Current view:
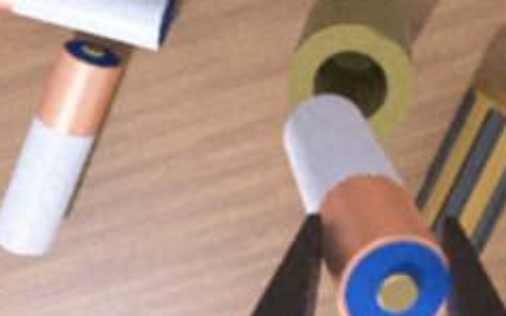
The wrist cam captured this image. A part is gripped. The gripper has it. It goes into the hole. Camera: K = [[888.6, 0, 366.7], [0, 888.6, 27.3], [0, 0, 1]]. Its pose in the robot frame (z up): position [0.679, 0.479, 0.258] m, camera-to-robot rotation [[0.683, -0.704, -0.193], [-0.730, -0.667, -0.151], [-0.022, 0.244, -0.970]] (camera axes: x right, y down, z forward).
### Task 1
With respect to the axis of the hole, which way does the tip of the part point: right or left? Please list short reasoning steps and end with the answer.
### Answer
Tip at (324, 133)
50 mm back along its center line: (374, 242)
If it were straight, that would be at (304, 239)
The difference has a component of 70.3 px right
At about 5.92 px/mm, that's 70.3 / 5.92 = 11.9 mm
Its back end leans asin(11.9 / 50) = 14° that way, so its tip points left
=> left

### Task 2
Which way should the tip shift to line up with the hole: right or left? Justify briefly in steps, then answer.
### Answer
Tip at (324, 133), hole at (350, 87)
Gap along the axis ≈ 21.9 mm
Pushed straight in, it lands at (330, 101)
Its miss has a component of 16.8 px left
Scale that way ≈ 4.07 px/mm
Offset = 16.8 / 4.07 = 4.1 mm
=> right

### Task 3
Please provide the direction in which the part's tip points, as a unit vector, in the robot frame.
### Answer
[-0.14, 0.19, -0.97]

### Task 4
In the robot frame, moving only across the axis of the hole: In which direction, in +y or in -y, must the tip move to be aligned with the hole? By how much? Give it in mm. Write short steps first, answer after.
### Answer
Move right ≈ 4.1 mm, along [0.56, -0.83, 0.00]
Move away from the camera ≈ -4.4 mm, along [-0.83, -0.56, 0.00]
y: 4.1 × -0.83 + -4.4 × -0.56 = -0.9 mm
=> -y, 0.9 mm

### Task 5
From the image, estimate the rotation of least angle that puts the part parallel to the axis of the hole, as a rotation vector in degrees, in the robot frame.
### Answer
[-11, -8, 0]

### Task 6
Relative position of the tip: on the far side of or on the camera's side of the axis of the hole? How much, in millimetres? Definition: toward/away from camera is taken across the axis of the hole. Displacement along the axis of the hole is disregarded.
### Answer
far side, 4.4 mm

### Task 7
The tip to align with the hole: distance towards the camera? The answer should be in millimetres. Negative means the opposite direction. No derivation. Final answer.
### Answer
4.4
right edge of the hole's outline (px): (387, 93)
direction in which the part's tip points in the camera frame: [-0.22, -0.26, 0.94]
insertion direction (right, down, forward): [0.02, -0.24, 0.97]
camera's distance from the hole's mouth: 21.9 cm
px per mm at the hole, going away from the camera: 3.9
